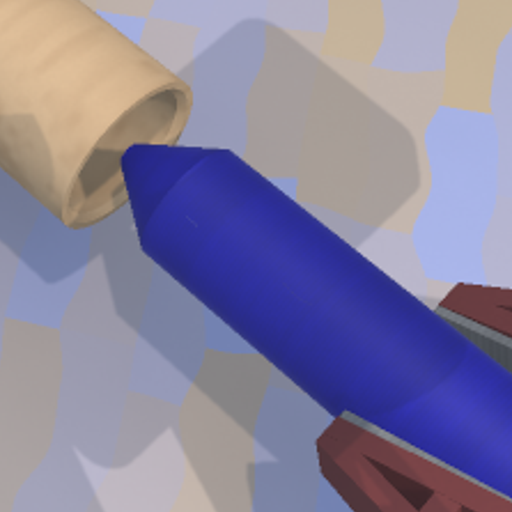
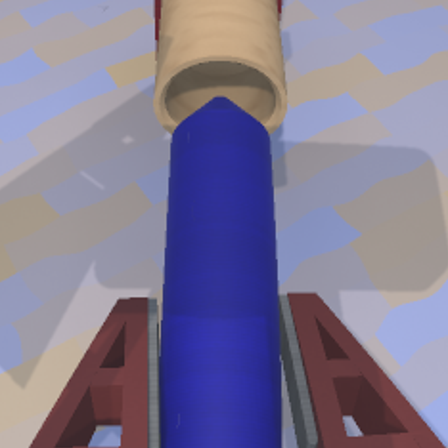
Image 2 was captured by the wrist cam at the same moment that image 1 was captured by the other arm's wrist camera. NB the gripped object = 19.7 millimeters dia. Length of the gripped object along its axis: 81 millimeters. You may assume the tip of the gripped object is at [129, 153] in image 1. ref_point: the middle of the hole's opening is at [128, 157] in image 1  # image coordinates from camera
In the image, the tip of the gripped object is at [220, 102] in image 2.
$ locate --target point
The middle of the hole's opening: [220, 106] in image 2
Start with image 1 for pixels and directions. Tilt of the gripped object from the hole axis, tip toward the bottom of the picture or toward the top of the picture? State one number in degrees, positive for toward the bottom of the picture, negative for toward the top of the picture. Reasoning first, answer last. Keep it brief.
Tip at [129, 153]
50 mm back along its center line: [397, 376]
If it were straight, that would be at [397, 376]
The difference has a component of 0.0 px toward the bottom of the picture
At about 7.4 px/mm, that's 0.0 / 7.4 = 0.0 mm
Its tail end leans asin(0.0 / 50) = 0° that way
Answer: 0

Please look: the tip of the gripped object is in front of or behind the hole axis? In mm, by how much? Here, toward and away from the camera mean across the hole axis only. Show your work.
Image 1: tip at [129, 153], hole at [128, 157]
Image 2: tip at [220, 102], hole at [220, 106]
Let g be the gap along the axis, d the offset away from image 1's camera, and s the offset downward in image 1
s ≈ -0.5 mm
In image 1 it looks -0.2 mm out along the axis: 0.94 g + 0.35 d = -0.2
In image 2 it looks 0.0 mm across the axis (right is positive): 0.45 d - 0.89 s = 0.0
Solving: g = 0.2 mm, d = -1.0 mm
Answer: In front, 1.0 mm

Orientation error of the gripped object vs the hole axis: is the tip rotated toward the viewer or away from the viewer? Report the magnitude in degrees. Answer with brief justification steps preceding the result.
Tip at [129, 153]
50 mm back along its center line: [397, 376]
If it were straight, that would be at [397, 376]
The difference has a component of 0.0 px away from the viewer
At about 1.08 px/mm, that's 0.0 / 1.08 = 0.0 mm
Its tail end leans asin(0.0 / 50) = 0° that way
Answer: 0°
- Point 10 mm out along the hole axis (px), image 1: [177, 197]
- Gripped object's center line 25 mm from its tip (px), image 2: [220, 195]
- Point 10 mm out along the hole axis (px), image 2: [220, 140]
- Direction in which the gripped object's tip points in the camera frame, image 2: [0.04, -0.90, 0.43]
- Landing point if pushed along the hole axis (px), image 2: [220, 102]
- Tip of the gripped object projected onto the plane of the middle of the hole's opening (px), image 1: [128, 153]
